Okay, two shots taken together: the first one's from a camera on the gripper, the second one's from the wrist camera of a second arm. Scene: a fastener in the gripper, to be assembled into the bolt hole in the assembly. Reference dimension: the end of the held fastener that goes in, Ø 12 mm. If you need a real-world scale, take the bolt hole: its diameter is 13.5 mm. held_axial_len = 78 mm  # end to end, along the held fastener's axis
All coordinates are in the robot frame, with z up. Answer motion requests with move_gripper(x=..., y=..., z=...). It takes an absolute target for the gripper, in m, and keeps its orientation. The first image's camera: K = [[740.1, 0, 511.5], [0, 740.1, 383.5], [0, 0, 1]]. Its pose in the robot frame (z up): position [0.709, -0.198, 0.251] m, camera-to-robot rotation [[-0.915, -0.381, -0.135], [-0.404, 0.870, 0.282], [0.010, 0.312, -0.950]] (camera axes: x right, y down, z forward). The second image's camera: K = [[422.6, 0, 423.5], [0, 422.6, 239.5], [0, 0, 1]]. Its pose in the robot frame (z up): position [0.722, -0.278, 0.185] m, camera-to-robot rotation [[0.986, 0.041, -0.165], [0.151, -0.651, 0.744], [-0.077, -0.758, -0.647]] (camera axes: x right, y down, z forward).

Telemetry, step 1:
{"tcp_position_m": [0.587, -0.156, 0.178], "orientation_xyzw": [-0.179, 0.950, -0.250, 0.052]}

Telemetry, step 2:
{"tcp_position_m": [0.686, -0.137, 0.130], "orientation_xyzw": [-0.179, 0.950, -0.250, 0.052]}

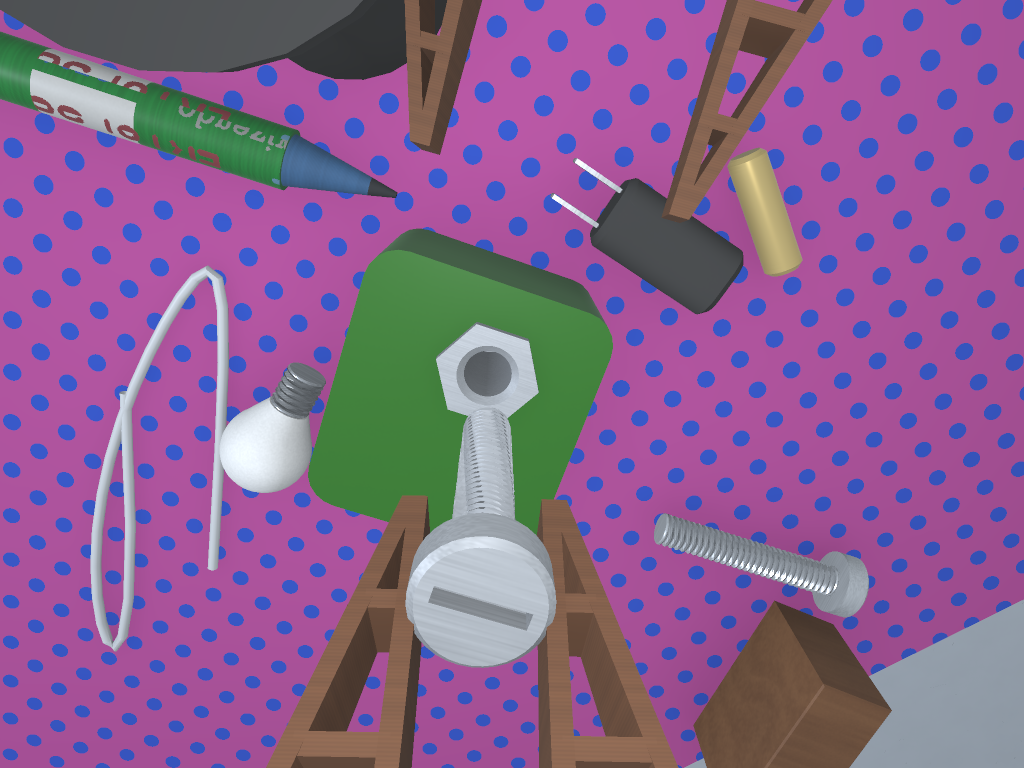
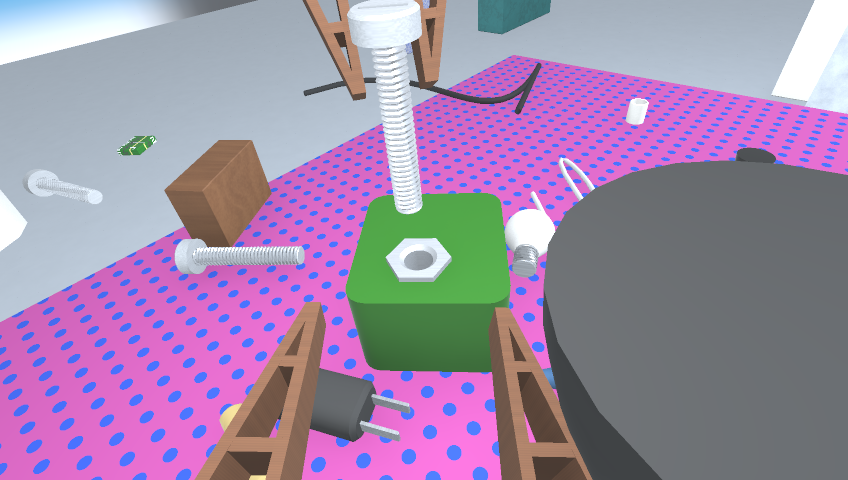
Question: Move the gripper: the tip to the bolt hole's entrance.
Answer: move_gripper(x=0.689, y=-0.142, z=0.105)
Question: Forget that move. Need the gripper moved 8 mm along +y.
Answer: move_gripper(x=0.686, y=-0.129, z=0.130)
